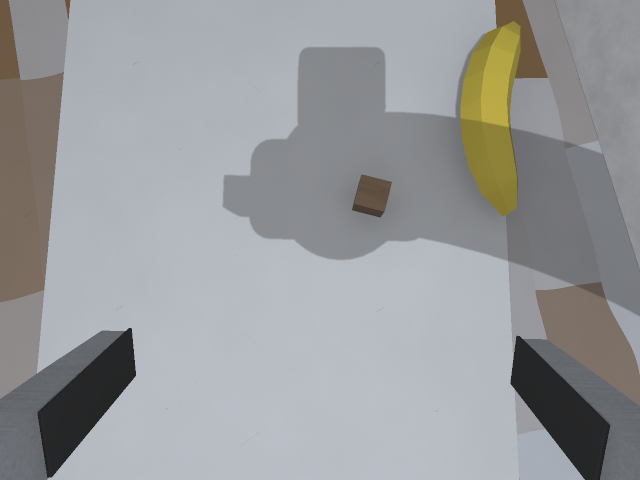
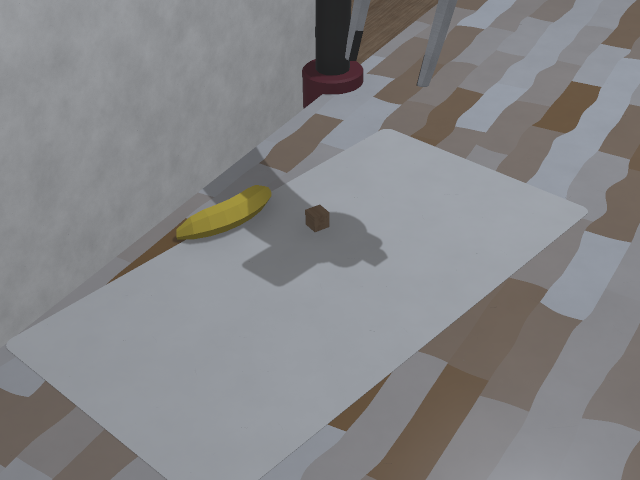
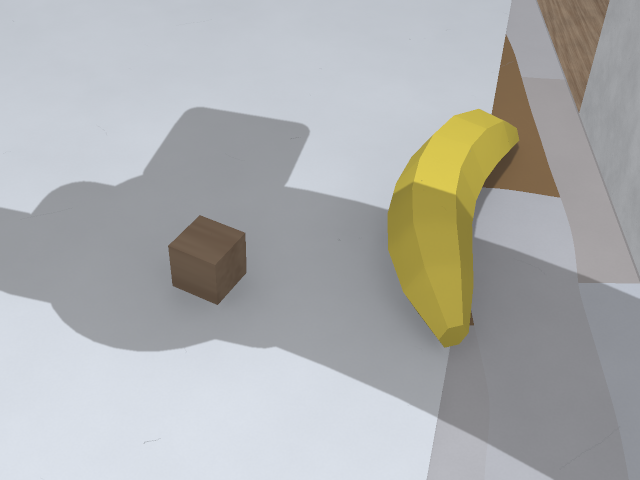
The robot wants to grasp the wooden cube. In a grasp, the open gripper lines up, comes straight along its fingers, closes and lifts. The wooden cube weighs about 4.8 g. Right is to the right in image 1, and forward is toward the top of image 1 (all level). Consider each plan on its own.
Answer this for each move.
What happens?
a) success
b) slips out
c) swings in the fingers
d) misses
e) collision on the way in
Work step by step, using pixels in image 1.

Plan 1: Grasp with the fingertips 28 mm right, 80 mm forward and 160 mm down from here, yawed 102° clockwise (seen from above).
Open fingertips: (349, 263) and (380, 126)
Their height above the table: 12 mm
Way in: clear.
The fingers overlap it by 10 mm from their tips.
Width at the pads: 19 mm
Once gripped, the pads press on it head-on.
Weight: about 4.8 g
Center of mass: (371, 196)
The pads can hold that.
Answer: a

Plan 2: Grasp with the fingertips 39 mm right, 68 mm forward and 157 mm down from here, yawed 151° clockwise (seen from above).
Open fingertips: (318, 244) and (446, 177)
Their height above the table: 15 mm
Way in: clear.
The fingers overlap it by 8 mm from their tips.
They meet a corner or a slope.
That's too steep for friction to hold.
Answer: b

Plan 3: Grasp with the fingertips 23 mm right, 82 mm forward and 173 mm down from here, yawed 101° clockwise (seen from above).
Open fingertips: (342, 262) and (369, 131)
Their height above the table: -1 mm
Way in: a finger hits the table at (332, 260).
Answer: e

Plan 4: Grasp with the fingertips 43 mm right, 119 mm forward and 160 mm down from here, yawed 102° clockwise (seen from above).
Open fingertips: (371, 202) and (401, 70)
Their height above the table: 12 mm
Way in: a finger hits the wooden cube at (358, 197).
Answer: e

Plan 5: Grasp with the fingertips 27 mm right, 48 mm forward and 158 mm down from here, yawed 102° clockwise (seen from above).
Open fingertips: (348, 313) and (380, 172)
Their height above the table: 14 mm
Way in: clear.
The fingers overlap it by 9 mm from their tips.
Width at the pads: 19 mm
Once gripped, the pads press on it head-on.
Weight: about 4.8 g
Center of mass: (371, 196)
The pads can hold that.
Answer: a

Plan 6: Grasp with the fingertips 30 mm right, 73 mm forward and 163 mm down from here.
Open fingertips: (297, 203) and (440, 205)
Their height above the table: 9 mm
Way in: clear.
The fingers overlap it by 13 mm from their tips.
Width at the pads: 22 mm
Once gripped, the pads press on it about 5° from head-on.
Weight: about 4.8 g
Center of mass: (371, 196)
The pads can hold that.
Answer: a

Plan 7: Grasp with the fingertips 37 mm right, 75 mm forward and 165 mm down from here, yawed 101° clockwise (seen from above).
Open fingertips: (364, 271) and (391, 135)
Their height above the table: 7 mm
Way in: clear.
The fingers overlap it by 17 mm from their tips.
Width at the pads: 20 mm
Once gripped, the pads press on it head-on.
Weight: about 4.8 g
Center of mass: (371, 196)
The pads can hold that.
Answer: a

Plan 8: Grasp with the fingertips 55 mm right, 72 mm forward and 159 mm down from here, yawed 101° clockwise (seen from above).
Open fingertips: (394, 276) and (420, 137)
Their height above the table: 12 mm
Way in: clear.
Between the pads: nothing. They close 4 mm to the side of it.
Answer: d
